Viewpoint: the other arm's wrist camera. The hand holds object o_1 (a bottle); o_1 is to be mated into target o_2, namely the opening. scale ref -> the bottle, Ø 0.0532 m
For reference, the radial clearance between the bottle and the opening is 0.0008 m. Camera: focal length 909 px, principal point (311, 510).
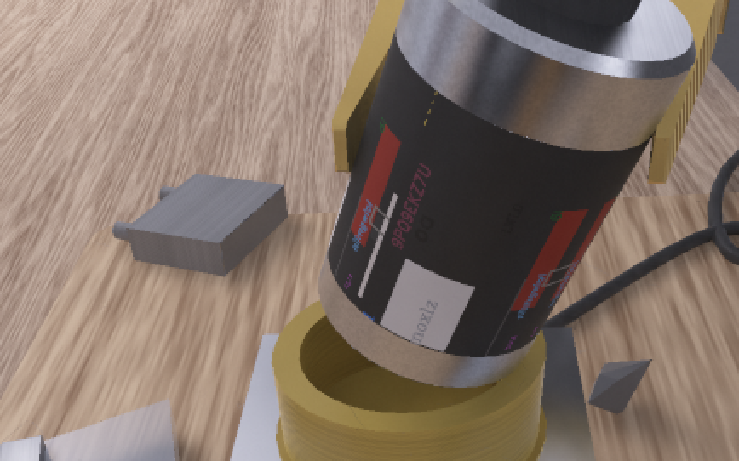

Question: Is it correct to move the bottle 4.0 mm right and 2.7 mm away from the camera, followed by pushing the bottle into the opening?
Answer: No. That move goes the wrong way. Swing the bottle's upper end 20° left and 7° away from the camera, pivoting on its bottom. Move the bottle 4.0 mm left and 2.7 mm away from the camera. Then push it straight in.
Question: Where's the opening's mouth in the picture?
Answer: (406, 346)
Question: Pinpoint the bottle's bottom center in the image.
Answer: (422, 314)
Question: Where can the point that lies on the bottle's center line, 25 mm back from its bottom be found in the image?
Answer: (459, 227)
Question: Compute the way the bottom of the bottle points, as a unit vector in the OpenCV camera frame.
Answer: [-0.24, 0.60, 0.76]
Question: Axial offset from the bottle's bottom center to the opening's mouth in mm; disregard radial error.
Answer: 10.9 mm
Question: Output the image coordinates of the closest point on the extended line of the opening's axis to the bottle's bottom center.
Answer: (405, 309)
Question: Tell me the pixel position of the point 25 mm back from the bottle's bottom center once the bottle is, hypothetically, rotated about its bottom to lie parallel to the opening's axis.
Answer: (420, 217)
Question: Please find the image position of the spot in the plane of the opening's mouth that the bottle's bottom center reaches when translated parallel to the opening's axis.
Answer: (422, 352)
